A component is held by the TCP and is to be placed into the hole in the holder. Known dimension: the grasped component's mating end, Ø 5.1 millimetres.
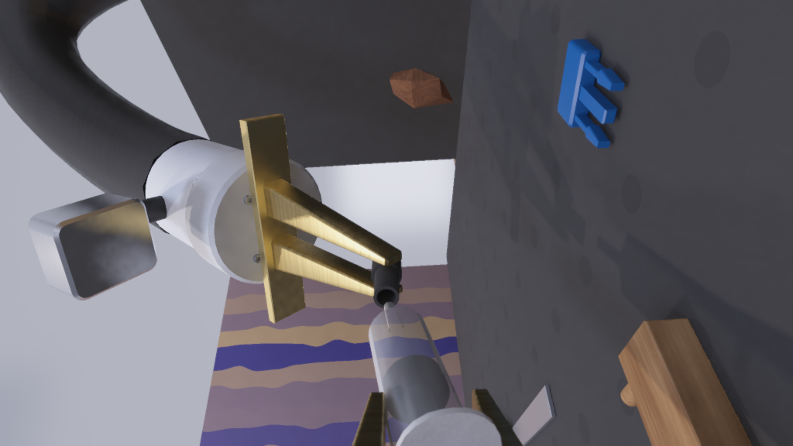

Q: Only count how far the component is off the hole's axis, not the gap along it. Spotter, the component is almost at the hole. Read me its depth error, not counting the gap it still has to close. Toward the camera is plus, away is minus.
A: +3 mm
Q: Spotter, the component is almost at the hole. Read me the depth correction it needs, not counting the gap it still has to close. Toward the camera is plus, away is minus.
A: -3 mm
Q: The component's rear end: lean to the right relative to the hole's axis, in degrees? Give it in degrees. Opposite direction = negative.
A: 8
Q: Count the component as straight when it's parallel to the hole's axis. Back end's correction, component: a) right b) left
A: b
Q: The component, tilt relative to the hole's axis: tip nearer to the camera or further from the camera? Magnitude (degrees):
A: 6° further
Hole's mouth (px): x=386, y=297
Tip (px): x=389, y=306
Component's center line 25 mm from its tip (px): x=400, y=342
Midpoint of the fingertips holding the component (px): x=428, y=405
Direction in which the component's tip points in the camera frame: [-0.16, -0.28, 0.95]
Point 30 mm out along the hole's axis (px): x=385, y=345
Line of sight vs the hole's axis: 32°
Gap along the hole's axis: 11 mm
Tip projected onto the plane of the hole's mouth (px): x=389, y=291
